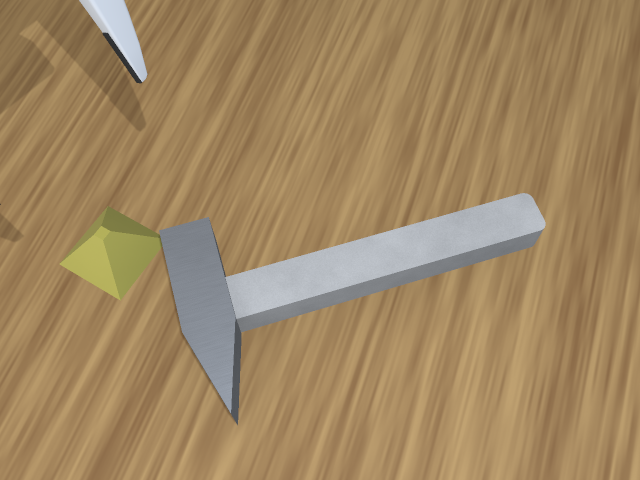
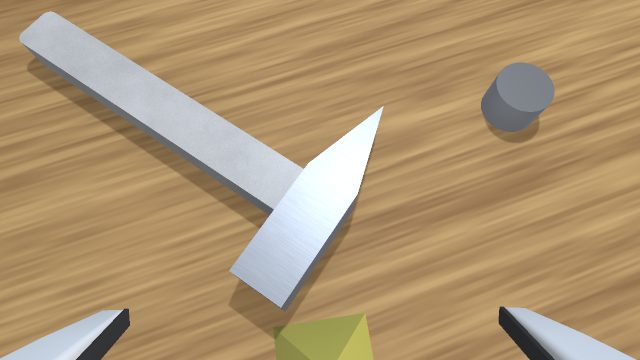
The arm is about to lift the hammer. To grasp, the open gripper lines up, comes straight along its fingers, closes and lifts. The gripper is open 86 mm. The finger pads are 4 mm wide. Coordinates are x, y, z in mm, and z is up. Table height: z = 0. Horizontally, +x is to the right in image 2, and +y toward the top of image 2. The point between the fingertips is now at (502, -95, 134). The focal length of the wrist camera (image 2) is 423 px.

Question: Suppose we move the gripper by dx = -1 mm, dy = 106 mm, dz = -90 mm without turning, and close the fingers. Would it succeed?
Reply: No.

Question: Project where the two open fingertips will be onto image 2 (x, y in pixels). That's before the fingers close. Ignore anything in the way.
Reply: (230, 111) and (396, 111)

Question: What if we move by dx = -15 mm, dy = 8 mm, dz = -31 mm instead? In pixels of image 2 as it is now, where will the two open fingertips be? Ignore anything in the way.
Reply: (124, 295) and (404, 294)

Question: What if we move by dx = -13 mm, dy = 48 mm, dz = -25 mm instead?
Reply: (145, 167) and (408, 166)

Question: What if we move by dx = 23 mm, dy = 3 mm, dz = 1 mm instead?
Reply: (231, 301) and (596, 299)

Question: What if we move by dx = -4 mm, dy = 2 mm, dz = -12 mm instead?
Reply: (133, 310) and (463, 308)

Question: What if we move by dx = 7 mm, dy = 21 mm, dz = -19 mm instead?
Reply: (191, 242) and (485, 241)

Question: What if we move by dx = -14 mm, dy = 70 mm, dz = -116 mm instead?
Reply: (210, 192) and (367, 191)
